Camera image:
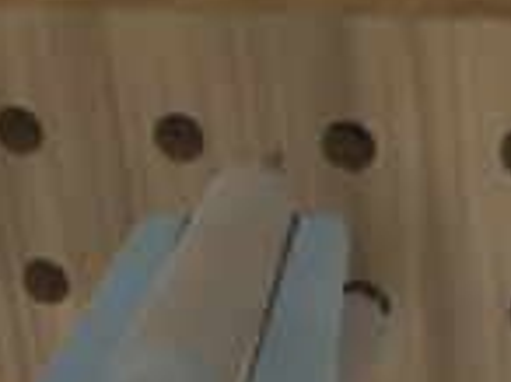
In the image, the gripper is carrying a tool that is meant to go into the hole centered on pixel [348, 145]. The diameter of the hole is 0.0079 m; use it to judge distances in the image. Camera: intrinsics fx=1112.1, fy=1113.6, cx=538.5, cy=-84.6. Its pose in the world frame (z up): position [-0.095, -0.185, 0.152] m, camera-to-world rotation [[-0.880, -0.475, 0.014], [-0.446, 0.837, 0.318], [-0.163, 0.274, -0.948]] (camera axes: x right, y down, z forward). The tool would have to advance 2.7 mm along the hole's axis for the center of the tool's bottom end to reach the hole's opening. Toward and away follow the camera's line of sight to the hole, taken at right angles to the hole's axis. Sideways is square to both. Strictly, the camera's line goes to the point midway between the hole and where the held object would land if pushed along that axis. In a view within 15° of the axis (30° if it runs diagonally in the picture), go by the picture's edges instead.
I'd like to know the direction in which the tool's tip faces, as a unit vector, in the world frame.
[0.14, 0.08, -0.99]

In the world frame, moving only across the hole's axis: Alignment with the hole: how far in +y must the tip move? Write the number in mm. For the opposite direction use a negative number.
-4.4

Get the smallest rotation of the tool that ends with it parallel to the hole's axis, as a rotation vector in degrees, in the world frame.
[-5, 8, 0]

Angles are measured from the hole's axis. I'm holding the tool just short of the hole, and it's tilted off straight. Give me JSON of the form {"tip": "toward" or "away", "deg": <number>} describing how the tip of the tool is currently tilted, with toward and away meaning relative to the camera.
{"tip": "away", "deg": 6}

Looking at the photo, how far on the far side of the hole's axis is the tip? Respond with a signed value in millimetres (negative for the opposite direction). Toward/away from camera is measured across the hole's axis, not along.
5.5

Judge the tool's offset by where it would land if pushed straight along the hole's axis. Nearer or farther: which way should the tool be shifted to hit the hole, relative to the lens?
Nearer
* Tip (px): (279, 152)
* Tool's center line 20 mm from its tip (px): (242, 230)
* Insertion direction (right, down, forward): [0.16, -0.27, 0.95]
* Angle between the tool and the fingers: 11°
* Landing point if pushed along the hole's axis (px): (287, 142)
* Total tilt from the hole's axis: 9°
